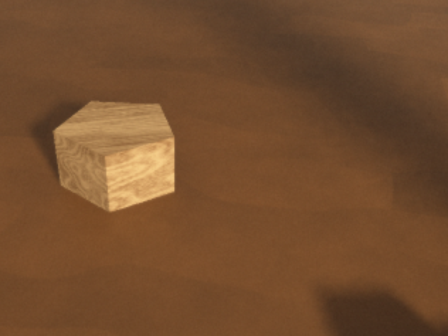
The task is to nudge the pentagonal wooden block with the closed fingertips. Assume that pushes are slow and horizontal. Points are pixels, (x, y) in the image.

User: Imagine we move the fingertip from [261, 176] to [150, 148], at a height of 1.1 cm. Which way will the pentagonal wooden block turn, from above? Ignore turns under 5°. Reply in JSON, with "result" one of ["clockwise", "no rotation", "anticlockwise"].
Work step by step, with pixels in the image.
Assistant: In the image, it goes mostly left.
The center of mass is at [118, 152]. Projected to the push's height, it's at [119, 157].
The push's line passes above the center of mass.
Pushing left, above the center of mass, turns it counterclockwise.
Answer: {"result": "anticlockwise"}
